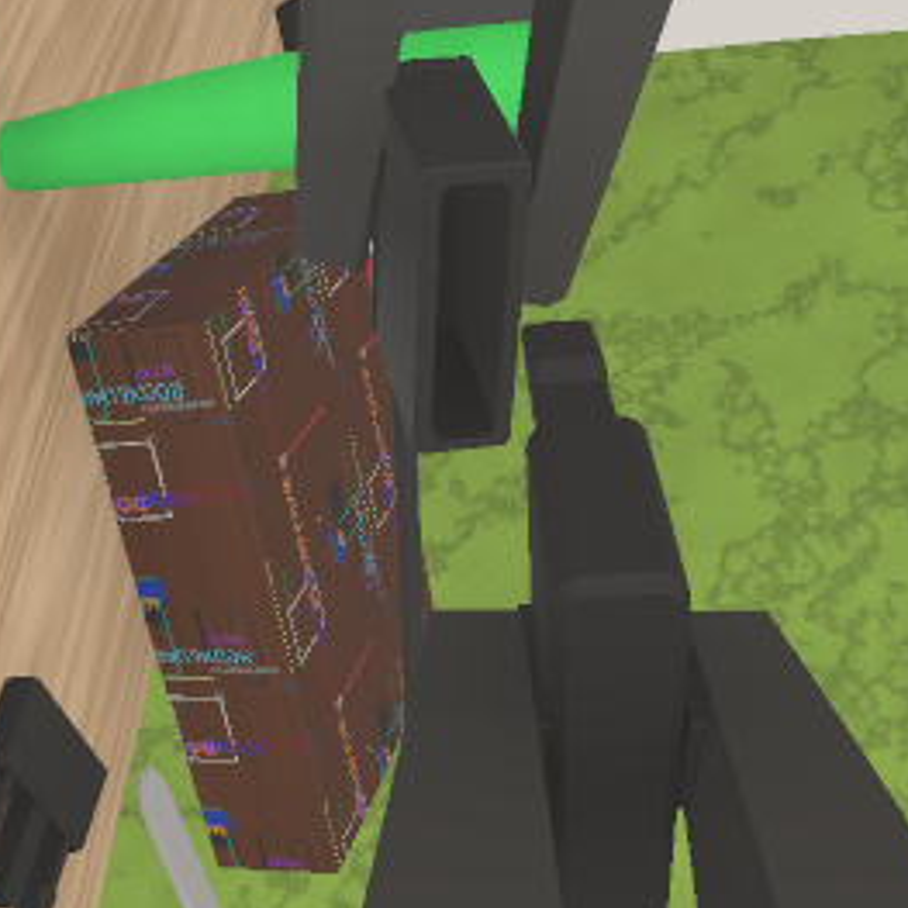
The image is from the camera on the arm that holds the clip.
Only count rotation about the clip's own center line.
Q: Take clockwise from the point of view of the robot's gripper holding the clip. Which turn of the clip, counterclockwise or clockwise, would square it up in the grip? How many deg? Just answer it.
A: clockwise, 5°
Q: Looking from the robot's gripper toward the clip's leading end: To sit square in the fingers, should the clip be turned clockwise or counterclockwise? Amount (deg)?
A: clockwise, 5°
